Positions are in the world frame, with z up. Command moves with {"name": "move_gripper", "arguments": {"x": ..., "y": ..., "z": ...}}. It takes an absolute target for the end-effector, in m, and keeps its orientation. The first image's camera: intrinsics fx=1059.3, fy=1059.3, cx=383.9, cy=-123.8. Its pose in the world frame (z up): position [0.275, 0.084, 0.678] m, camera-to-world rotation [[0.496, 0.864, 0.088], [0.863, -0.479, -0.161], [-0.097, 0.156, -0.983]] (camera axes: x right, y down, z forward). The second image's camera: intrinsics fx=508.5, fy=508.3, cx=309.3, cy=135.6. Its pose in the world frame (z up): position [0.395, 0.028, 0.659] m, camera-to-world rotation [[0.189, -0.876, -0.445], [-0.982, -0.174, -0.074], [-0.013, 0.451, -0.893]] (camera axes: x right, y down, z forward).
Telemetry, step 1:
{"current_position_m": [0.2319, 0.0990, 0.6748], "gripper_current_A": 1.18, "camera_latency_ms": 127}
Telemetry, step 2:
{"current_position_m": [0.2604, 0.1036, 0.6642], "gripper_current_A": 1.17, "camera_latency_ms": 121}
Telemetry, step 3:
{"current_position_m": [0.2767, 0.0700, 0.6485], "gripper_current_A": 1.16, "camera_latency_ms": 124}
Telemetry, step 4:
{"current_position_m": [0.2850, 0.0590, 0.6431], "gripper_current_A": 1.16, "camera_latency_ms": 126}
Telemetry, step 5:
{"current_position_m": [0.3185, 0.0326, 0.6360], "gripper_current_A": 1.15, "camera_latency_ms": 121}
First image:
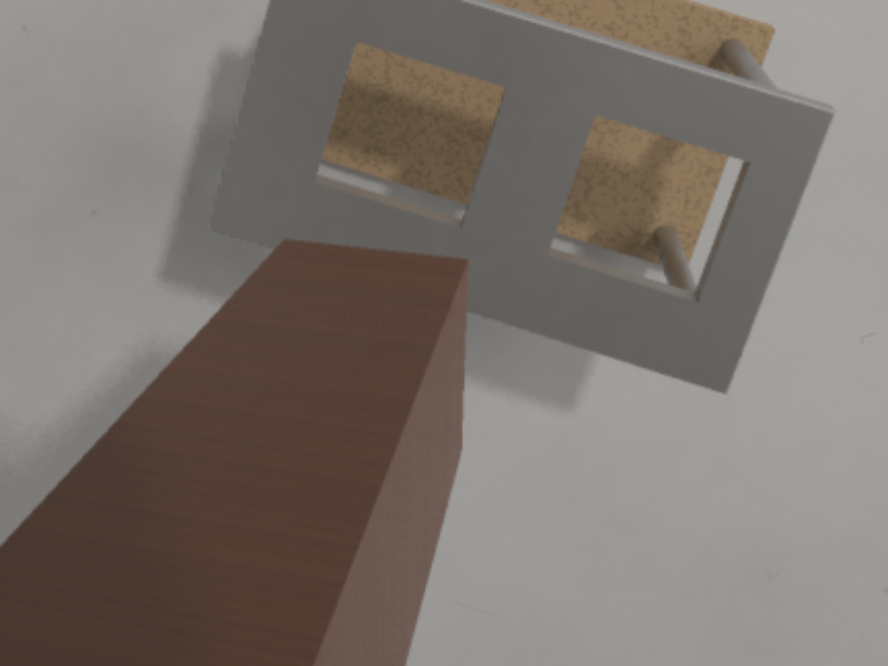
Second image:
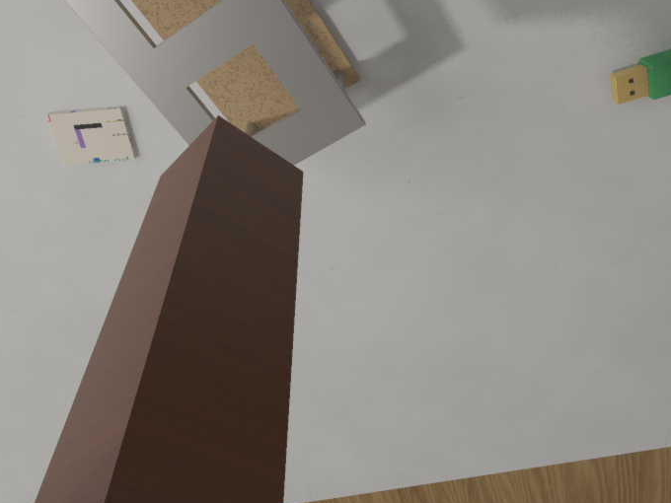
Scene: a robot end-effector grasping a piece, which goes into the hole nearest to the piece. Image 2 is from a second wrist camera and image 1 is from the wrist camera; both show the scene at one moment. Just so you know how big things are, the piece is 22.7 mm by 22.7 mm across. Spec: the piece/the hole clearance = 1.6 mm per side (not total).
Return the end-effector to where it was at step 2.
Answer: {"name": "move_gripper", "arguments": {"x": 0.2604, "y": 0.1036, "z": 0.6642}}

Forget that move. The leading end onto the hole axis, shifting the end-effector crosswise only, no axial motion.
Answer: {"name": "move_gripper", "arguments": {"x": 0.3143, "y": 0.0358, "z": 0.6360}}
